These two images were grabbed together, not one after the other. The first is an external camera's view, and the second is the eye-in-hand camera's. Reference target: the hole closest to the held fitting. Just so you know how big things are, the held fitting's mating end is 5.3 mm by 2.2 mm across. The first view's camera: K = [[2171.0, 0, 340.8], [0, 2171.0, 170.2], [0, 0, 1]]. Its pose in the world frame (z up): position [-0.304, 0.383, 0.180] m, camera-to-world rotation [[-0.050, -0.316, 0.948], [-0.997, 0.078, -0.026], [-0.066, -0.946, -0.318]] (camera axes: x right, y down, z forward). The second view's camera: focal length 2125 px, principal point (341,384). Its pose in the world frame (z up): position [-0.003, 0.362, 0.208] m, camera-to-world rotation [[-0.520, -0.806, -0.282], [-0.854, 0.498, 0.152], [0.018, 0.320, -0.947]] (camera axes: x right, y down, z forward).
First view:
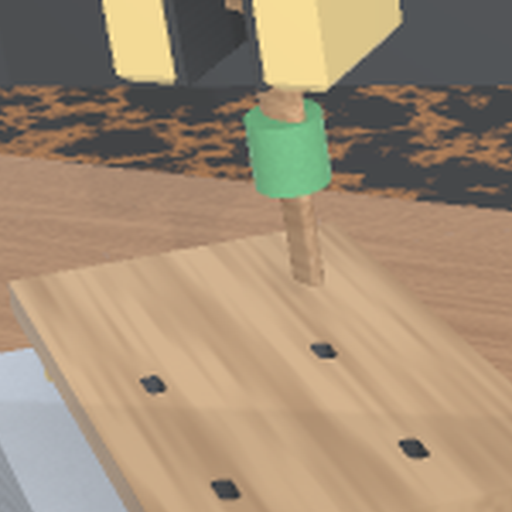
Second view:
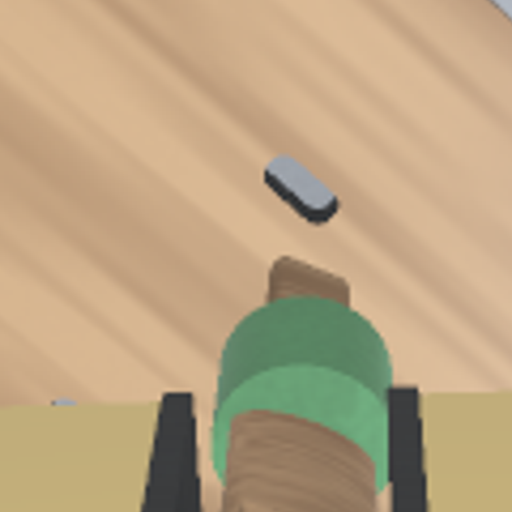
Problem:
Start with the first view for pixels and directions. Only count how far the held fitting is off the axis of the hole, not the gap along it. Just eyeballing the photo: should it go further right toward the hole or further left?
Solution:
It should go further right.
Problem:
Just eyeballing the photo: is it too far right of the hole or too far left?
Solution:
It's too far left.
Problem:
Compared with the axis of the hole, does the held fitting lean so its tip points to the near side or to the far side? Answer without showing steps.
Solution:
far side
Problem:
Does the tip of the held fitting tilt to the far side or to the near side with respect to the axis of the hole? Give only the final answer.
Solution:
far side
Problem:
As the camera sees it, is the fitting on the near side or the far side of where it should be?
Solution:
the near side
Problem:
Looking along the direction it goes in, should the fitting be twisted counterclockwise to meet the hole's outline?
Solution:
No.
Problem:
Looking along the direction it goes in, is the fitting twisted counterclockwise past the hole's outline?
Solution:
Yes.
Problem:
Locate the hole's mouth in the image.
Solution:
(323,350)
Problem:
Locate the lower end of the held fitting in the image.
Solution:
(309,280)
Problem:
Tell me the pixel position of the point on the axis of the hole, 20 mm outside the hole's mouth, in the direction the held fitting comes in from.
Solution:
(313,212)
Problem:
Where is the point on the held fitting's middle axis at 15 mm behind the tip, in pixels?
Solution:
(293,178)
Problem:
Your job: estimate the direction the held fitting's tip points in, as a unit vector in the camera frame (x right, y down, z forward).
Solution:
[0.13, 0.91, 0.40]
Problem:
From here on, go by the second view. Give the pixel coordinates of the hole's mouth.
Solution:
(301,190)
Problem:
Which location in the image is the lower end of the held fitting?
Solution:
(309,280)
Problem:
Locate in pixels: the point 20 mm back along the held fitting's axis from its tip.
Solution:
(304,415)
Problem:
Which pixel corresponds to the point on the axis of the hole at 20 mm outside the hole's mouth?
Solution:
(301,267)
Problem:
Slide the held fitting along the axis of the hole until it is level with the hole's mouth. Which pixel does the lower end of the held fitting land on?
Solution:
(308,235)
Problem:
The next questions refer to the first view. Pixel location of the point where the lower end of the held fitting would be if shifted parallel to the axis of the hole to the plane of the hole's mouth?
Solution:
(315,360)
